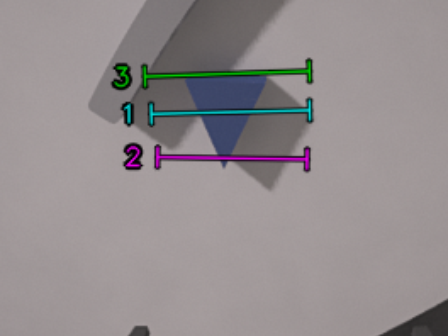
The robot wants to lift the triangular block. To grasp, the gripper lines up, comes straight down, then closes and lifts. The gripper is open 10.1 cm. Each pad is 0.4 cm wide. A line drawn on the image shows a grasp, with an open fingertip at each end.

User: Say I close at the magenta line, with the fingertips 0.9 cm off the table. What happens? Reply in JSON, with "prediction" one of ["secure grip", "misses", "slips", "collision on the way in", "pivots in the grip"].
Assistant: {"prediction": "secure grip"}
